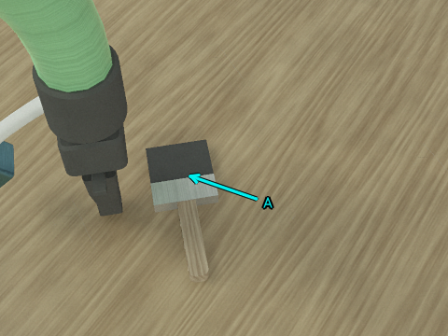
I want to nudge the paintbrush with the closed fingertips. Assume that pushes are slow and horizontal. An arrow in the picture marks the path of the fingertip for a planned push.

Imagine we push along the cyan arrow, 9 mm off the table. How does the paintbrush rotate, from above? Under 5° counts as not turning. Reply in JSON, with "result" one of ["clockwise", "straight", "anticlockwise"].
{"result": "anticlockwise"}
